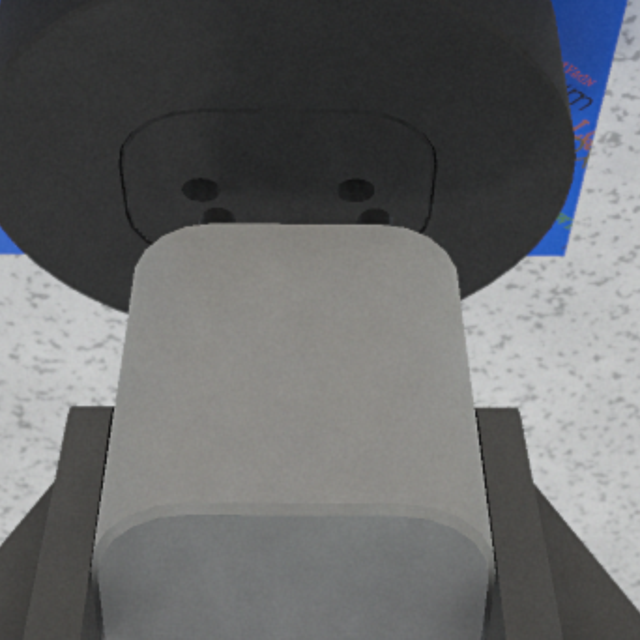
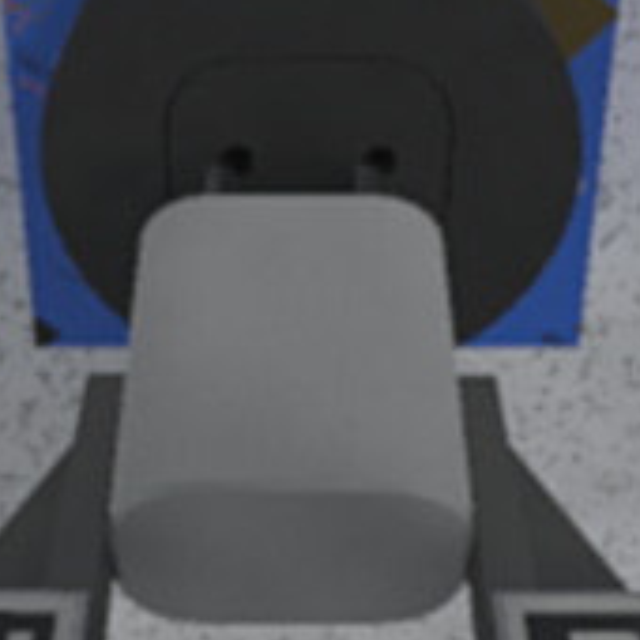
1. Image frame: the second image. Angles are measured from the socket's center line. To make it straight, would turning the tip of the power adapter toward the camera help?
No

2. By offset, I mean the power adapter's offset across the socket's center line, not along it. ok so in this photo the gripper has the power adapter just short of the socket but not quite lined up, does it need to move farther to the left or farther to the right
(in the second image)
farther to the right
